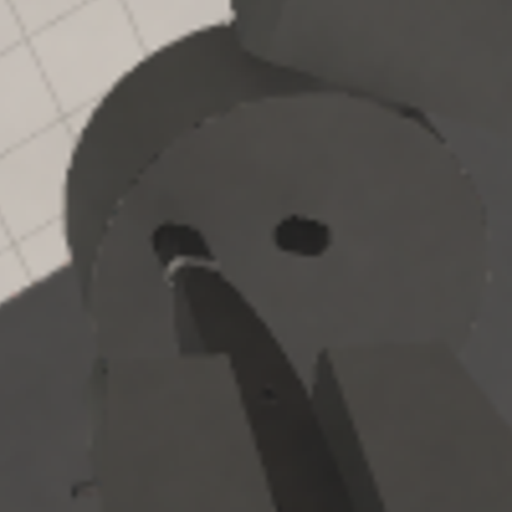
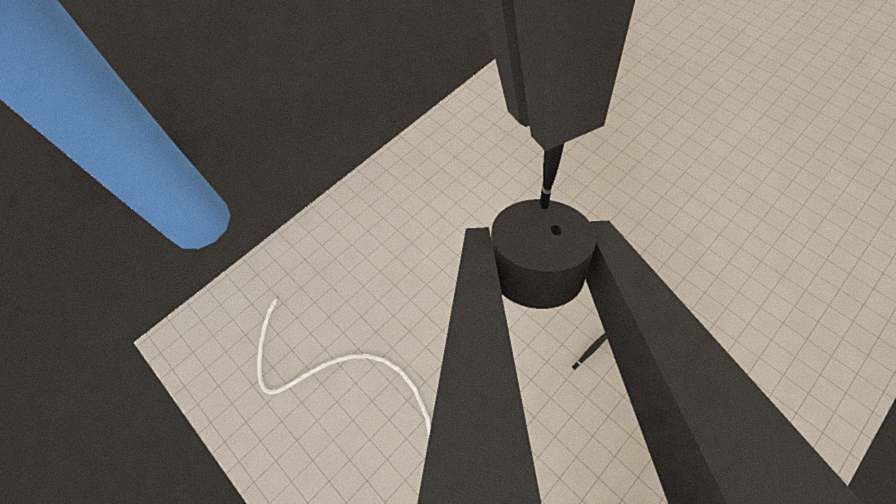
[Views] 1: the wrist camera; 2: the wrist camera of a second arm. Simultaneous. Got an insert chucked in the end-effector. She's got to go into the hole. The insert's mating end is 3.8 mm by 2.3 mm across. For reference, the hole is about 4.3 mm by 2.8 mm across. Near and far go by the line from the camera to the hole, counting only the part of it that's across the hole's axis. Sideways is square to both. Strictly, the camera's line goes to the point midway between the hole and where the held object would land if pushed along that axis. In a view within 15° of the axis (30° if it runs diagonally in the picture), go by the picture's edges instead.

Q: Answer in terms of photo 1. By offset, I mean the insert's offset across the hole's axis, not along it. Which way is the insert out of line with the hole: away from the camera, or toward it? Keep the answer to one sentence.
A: It is out of line toward the camera.
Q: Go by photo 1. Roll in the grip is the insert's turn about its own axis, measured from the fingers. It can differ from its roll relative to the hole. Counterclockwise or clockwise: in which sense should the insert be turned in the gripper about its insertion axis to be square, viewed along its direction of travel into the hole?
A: Counterclockwise
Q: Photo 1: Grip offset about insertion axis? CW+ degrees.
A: +14°
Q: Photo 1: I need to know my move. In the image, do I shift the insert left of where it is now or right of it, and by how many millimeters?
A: Right of it, 8.1 mm
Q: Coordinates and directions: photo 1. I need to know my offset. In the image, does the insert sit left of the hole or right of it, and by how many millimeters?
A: Left of it, 8.1 mm
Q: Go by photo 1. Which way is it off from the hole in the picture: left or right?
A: Left
